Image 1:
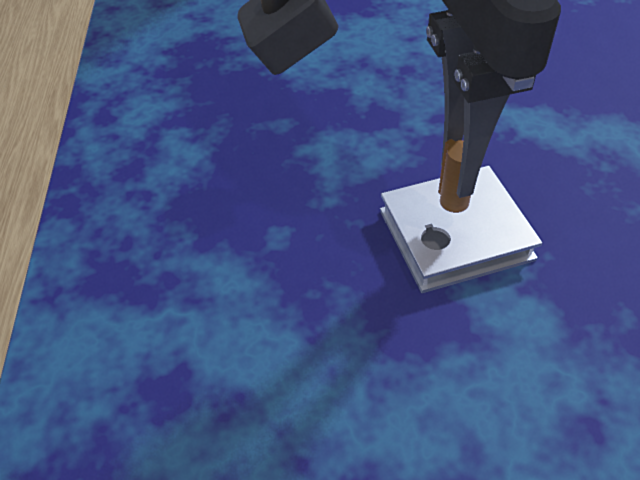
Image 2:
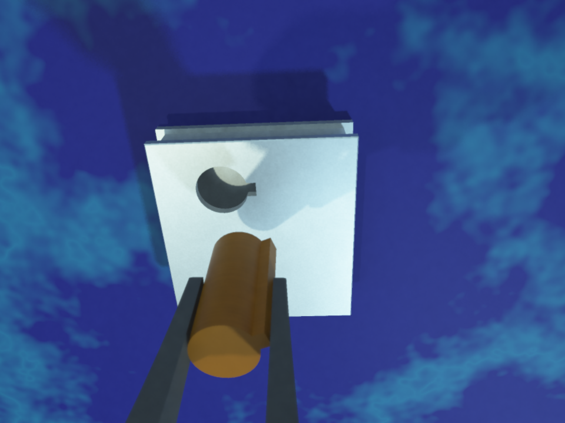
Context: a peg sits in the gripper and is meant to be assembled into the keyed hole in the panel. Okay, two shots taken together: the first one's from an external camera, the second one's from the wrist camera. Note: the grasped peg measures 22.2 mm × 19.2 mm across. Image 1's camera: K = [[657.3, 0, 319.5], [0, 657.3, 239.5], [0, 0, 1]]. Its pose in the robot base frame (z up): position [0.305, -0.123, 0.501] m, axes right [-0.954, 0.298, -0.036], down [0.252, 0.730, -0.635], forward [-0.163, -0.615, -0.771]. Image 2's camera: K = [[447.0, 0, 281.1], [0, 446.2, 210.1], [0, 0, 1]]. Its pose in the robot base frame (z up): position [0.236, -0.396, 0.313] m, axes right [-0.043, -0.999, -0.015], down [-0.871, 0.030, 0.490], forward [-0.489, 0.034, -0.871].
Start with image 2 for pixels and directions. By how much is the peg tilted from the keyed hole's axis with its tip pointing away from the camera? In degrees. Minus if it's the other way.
0

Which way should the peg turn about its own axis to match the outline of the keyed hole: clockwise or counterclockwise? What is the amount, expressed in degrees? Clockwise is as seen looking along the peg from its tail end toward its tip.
Clockwise, 21°

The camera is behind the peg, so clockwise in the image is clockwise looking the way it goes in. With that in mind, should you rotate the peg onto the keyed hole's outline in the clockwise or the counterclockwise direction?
Rotate it in the clockwise direction.

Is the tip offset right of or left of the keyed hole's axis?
Right

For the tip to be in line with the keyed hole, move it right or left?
Left

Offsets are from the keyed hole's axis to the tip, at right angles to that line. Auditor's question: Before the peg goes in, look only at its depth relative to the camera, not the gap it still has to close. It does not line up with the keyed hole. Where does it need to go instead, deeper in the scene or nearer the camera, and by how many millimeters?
Nearer the camera, 11.3 mm

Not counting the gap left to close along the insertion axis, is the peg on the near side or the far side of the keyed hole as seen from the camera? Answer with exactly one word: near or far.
far
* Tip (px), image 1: [454, 201]
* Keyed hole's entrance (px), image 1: [435, 238]
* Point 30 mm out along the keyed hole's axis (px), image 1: [440, 207]
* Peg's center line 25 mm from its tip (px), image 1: [459, 174]
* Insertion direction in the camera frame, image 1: [0.04, 0.64, 0.77]
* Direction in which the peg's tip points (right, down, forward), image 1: [0.04, 0.64, 0.77]
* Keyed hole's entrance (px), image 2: [221, 190]
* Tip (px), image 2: [240, 255]
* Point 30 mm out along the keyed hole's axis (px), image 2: [209, 233]
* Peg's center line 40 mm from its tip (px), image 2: [226, 340]
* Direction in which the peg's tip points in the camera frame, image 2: [0.02, -0.49, 0.87]
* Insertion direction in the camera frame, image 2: [0.02, -0.49, 0.87]
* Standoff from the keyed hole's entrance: 22.4 mm
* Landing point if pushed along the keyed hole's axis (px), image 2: [245, 222]
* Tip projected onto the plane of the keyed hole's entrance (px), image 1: [450, 224]

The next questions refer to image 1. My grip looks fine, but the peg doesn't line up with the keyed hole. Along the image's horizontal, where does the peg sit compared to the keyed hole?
To the right of it.
